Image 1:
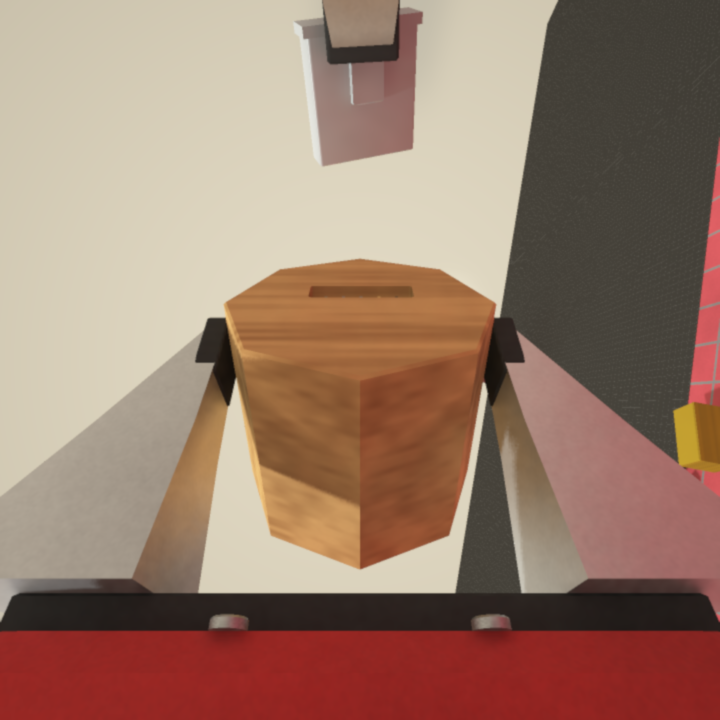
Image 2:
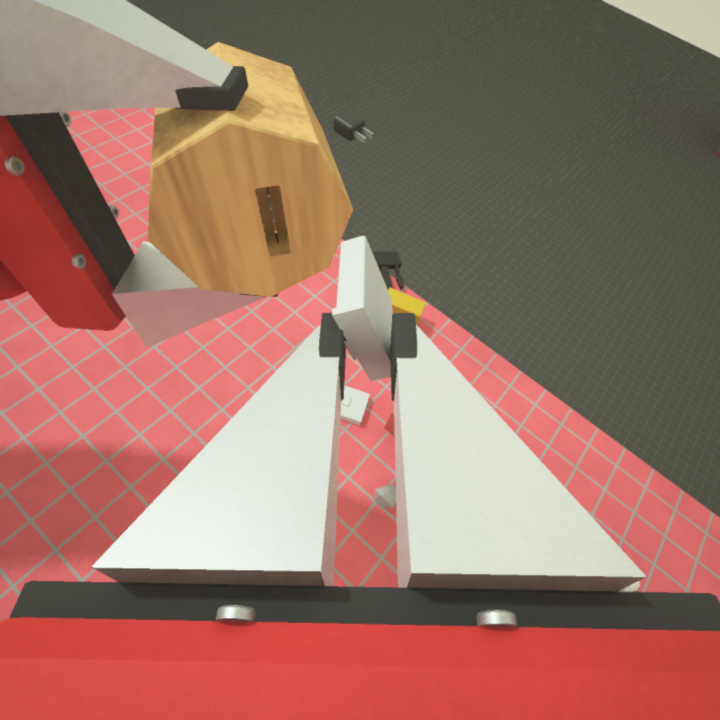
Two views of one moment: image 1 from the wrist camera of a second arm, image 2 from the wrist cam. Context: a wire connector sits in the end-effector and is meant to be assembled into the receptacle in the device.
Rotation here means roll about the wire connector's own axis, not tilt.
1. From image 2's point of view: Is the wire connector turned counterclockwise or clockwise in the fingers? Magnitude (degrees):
20° counterclockwise

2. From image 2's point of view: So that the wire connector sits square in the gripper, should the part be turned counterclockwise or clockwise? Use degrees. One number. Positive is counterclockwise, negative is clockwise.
-20

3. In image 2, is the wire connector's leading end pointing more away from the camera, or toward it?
away

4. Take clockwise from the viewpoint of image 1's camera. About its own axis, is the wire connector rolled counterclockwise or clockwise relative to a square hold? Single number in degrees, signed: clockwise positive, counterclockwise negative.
-20

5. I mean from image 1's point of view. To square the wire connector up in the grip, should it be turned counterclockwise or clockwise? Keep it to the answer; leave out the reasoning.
clockwise
